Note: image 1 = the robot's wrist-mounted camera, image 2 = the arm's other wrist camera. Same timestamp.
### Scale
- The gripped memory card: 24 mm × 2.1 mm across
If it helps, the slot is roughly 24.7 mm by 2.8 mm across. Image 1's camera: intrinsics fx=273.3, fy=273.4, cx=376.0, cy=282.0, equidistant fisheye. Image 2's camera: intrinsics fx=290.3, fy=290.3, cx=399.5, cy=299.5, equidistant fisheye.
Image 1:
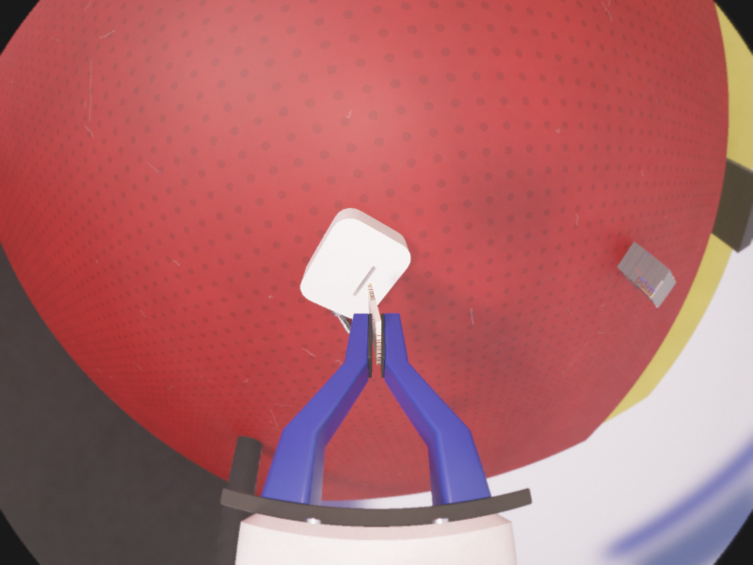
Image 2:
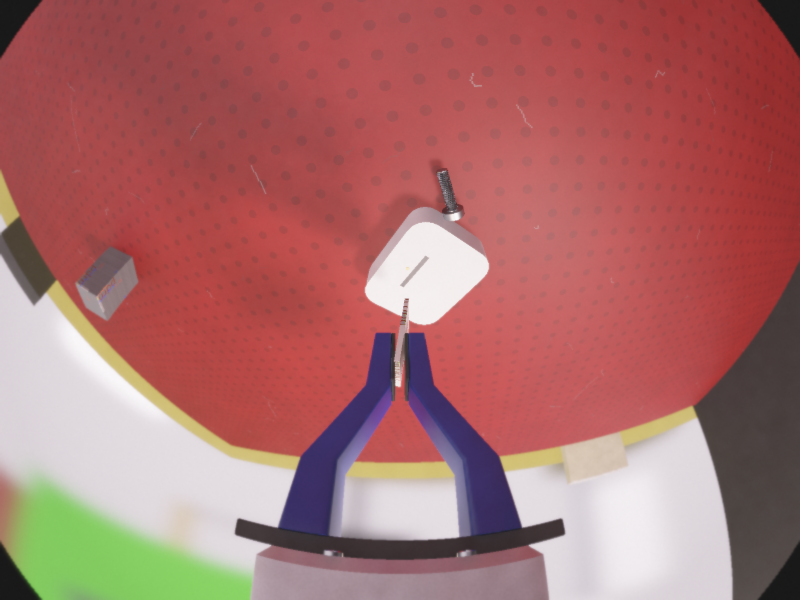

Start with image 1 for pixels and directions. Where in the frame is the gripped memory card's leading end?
(370, 304)

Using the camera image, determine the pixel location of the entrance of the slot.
(364, 281)

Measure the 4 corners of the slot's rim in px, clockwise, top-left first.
(372, 265), (376, 267), (355, 296), (352, 294)

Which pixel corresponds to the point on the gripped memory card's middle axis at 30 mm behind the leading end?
(378, 341)

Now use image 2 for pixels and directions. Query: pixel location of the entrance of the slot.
(414, 272)

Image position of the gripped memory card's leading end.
(406, 314)

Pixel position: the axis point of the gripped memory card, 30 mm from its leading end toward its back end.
(398, 370)

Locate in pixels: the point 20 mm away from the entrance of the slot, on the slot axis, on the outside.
(413, 297)

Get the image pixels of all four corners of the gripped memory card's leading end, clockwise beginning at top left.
(404, 297), (409, 297), (408, 329), (404, 328)

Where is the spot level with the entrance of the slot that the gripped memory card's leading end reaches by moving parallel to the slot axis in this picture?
(408, 277)

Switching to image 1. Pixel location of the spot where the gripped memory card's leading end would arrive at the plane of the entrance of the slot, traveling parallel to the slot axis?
(368, 275)

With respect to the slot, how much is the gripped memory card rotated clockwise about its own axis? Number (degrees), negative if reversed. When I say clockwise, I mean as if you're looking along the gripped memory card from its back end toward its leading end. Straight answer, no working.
-33

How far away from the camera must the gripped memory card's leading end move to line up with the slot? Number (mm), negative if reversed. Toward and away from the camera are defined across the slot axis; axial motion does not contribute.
4.1

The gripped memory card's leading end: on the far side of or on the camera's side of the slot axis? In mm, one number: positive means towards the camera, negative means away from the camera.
4.1

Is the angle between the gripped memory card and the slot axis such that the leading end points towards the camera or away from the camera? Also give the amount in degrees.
Away, 6 deg

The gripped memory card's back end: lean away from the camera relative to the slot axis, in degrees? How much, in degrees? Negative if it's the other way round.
-6

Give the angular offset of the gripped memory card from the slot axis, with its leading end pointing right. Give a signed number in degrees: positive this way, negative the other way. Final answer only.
-5

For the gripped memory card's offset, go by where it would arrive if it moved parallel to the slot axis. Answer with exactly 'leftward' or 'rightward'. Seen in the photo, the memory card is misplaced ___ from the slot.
rightward

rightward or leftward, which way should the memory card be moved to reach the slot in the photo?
leftward
